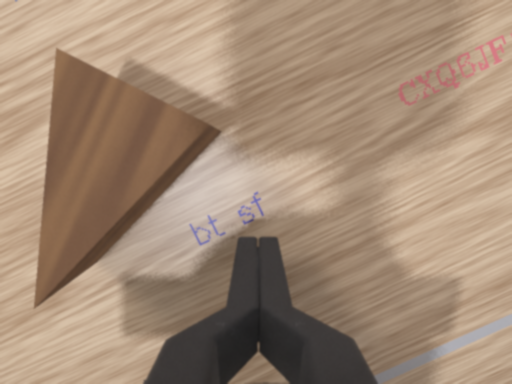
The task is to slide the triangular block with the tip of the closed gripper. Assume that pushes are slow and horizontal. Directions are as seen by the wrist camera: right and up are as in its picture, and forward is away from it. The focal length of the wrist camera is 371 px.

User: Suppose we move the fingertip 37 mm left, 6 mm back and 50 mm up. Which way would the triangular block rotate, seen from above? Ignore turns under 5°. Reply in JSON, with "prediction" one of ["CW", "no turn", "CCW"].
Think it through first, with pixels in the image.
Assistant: The push goes from [257, 261] to [120, 80].
In the image, it goes mostly up.
The center of mass is at [125, 161]. Projected to the push's height, it's at [130, 160].
The push's line passes right of the center of mass.
Pushing up, right of the center of mass, turns it counterclockwise.
Answer: {"prediction": "CCW"}

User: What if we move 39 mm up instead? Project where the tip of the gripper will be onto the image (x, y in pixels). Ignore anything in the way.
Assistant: [257, 126]
